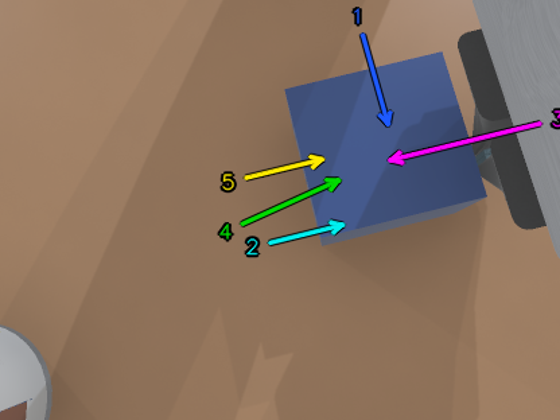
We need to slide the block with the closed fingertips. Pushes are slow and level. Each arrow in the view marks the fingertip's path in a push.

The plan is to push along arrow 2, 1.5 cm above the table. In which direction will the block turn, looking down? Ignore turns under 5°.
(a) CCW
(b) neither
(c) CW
a
